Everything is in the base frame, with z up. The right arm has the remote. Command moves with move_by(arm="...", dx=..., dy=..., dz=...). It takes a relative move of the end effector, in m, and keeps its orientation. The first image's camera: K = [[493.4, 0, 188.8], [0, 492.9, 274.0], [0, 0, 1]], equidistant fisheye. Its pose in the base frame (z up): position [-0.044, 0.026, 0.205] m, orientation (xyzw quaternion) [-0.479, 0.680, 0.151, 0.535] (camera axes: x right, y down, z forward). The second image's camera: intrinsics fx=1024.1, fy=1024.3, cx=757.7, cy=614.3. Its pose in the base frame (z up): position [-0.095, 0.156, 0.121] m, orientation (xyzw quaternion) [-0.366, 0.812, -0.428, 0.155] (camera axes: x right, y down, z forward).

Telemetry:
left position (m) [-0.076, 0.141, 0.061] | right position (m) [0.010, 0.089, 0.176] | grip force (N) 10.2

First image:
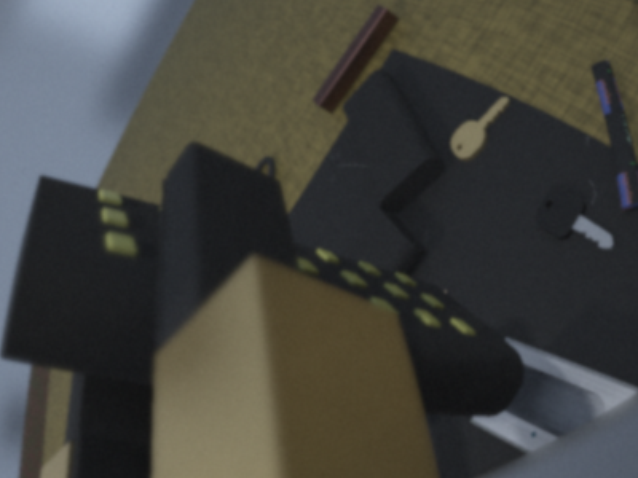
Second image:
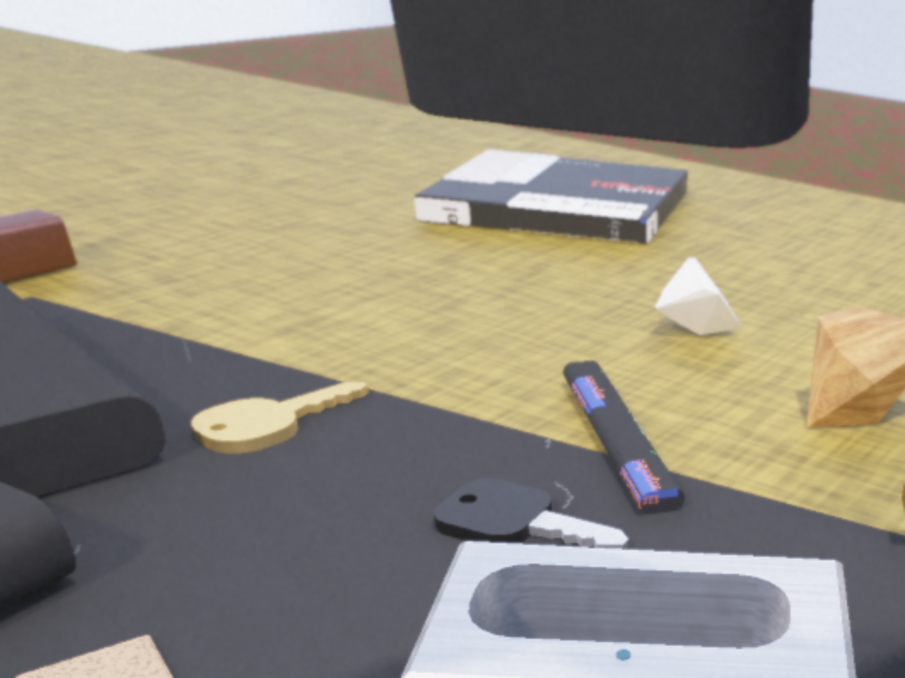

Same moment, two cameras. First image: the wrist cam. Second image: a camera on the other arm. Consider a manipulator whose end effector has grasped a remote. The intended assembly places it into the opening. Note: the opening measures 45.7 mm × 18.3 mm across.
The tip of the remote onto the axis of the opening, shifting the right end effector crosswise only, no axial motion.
move_by(arm="right", dx=-0.006, dy=0.002, dz=0.000)

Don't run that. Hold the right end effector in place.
move_by(arm="right", dx=0.000, dy=0.000, dz=0.000)
